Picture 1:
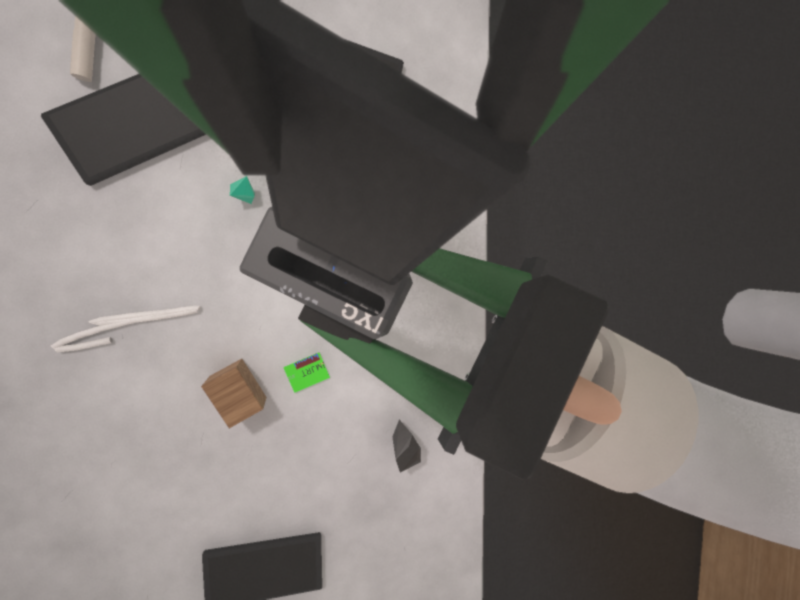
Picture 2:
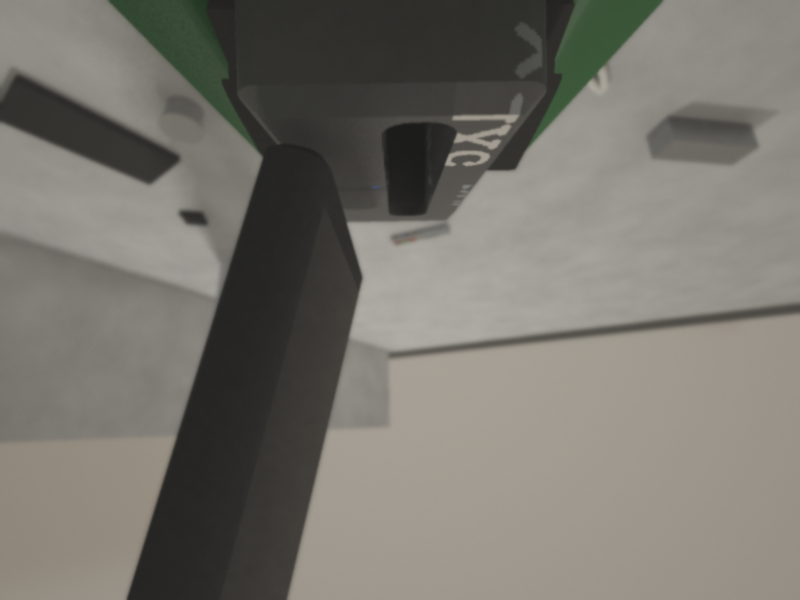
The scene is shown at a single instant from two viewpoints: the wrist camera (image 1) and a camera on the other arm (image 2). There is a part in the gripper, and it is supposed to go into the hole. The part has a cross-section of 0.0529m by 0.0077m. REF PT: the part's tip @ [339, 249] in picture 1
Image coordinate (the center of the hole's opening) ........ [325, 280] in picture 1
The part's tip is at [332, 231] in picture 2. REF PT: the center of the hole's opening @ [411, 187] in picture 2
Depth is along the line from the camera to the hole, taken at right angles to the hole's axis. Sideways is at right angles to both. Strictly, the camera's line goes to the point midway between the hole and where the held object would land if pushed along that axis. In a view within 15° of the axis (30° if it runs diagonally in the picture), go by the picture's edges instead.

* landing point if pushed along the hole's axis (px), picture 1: [343, 252]
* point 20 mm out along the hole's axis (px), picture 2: [413, 300]
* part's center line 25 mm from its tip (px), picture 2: [295, 376]

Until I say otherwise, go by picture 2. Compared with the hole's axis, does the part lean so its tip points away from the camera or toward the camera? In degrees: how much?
away, 13°

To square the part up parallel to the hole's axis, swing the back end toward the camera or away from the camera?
away

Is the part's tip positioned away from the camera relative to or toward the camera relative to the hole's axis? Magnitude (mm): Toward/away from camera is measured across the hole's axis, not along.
toward, 1 mm

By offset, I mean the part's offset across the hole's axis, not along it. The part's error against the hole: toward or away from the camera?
Toward
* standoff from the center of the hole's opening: 8 mm
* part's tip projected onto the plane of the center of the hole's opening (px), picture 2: [331, 186]

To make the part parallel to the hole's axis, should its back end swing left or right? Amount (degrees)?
right, 14°
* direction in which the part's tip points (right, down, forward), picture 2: [0.20, -0.96, 0.20]
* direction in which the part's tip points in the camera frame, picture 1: [-0.23, 0.14, 0.96]
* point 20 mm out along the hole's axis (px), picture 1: [311, 275]
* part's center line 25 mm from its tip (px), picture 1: [346, 229]

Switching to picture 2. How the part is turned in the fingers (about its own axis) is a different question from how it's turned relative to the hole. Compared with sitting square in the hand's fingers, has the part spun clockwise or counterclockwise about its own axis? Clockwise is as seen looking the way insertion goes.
clockwise

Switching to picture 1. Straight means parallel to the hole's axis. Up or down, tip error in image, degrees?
Down 13°

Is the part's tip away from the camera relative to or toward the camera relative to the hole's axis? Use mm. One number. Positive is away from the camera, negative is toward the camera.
-1

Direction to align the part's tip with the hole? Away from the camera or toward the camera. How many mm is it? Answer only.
away, 1 mm
